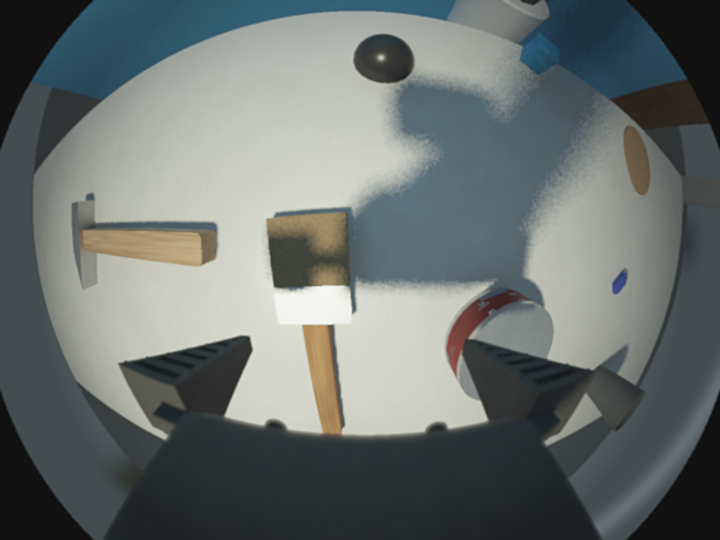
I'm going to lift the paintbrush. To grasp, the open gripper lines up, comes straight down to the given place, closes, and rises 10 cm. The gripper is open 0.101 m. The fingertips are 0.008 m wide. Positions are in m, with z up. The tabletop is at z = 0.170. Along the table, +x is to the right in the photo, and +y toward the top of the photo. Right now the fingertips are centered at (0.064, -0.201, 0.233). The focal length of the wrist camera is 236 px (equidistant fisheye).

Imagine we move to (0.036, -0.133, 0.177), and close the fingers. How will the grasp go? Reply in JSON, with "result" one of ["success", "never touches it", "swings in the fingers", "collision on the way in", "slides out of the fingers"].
{"result": "never touches it"}

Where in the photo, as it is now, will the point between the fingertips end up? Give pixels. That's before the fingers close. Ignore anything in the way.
(313, 198)

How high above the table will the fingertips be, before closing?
0.007 m
